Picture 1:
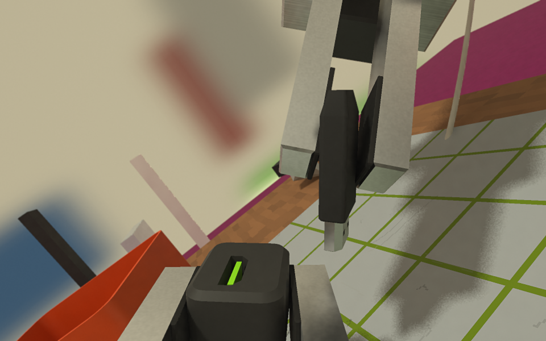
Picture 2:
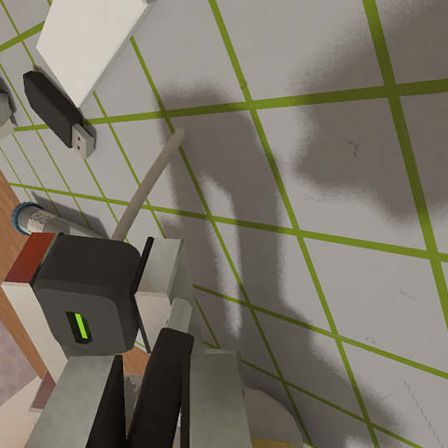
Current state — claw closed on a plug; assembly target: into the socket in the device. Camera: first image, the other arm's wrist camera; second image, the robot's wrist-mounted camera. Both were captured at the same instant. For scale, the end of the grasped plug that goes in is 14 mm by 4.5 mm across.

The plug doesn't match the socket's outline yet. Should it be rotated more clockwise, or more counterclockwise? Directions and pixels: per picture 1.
It should be rotated more counterclockwise.
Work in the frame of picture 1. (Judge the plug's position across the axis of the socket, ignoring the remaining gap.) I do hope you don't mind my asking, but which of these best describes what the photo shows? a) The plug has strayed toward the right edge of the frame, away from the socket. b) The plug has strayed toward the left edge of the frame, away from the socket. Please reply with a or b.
a
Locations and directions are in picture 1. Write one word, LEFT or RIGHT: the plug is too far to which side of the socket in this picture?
RIGHT
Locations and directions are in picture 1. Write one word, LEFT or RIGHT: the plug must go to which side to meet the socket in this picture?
LEFT
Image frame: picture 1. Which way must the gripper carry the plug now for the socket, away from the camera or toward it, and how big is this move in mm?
Toward the camera, 13.2 mm.
